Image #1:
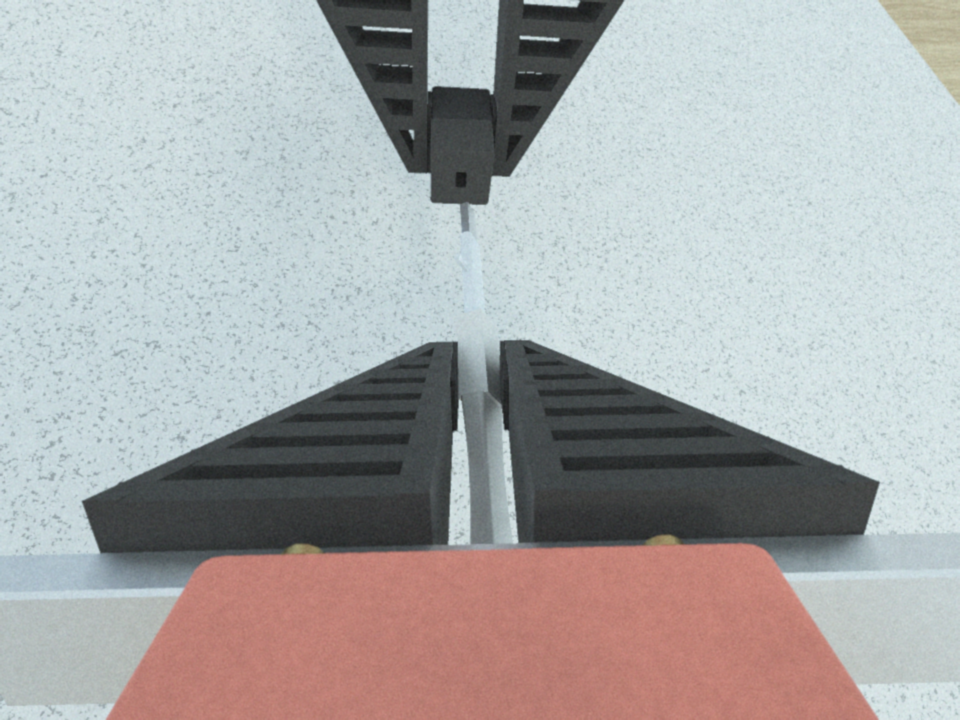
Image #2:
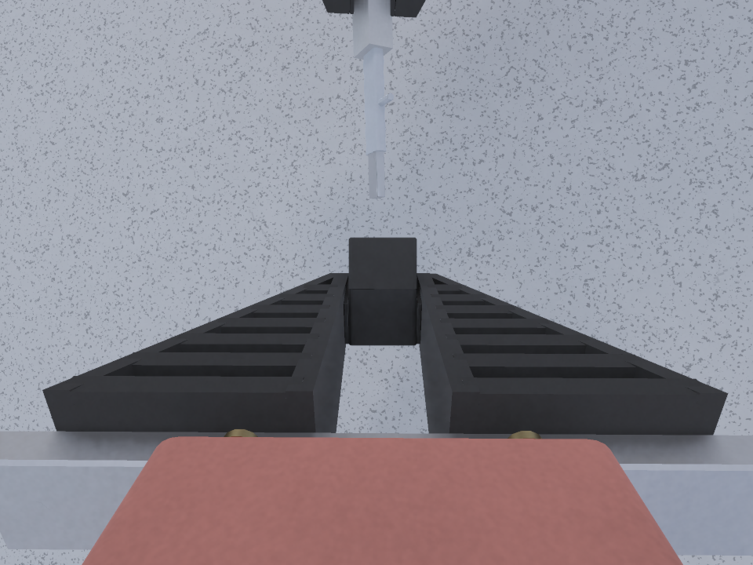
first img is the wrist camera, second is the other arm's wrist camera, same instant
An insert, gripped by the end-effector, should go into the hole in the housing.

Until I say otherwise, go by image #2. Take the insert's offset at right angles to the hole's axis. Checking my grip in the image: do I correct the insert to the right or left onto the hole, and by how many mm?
Right, 1.4 mm
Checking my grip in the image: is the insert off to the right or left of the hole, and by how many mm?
Left, 1.4 mm
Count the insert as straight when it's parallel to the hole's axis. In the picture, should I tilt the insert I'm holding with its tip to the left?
Yes
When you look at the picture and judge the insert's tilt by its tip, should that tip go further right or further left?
The tip should go further left.
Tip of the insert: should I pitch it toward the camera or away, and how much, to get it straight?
Toward, 2°
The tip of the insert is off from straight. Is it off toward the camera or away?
away
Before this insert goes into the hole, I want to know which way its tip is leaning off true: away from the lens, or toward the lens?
Away from the lens
